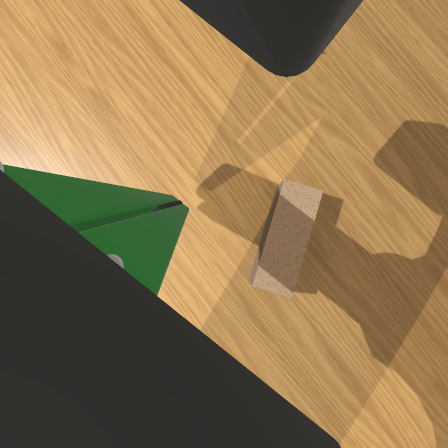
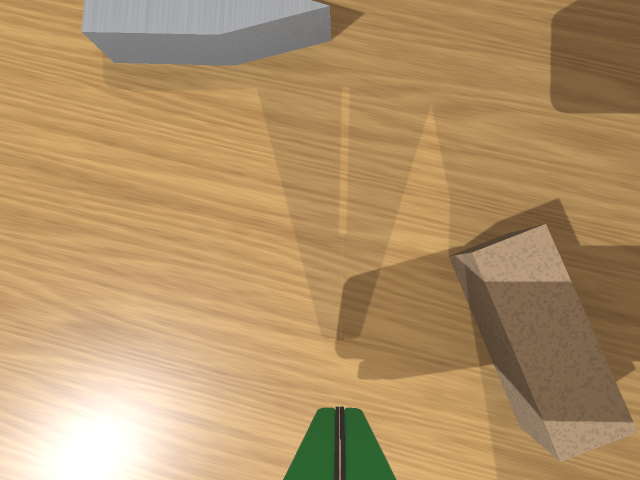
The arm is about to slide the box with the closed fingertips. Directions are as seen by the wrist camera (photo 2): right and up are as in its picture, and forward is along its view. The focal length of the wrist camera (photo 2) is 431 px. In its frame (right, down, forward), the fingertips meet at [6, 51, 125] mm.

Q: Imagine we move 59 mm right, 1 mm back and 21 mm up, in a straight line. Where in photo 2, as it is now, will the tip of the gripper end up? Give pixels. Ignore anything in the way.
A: [545, 341]

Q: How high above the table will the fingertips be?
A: 20 mm

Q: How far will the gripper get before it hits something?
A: About 45 mm

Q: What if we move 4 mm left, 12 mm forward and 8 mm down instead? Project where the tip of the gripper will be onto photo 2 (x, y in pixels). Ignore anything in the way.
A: [326, 423]

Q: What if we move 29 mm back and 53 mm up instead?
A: [345, 230]

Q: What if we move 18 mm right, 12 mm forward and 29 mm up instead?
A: [394, 309]

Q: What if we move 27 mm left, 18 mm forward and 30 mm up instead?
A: [255, 302]

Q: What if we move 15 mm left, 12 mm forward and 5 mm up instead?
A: [290, 382]
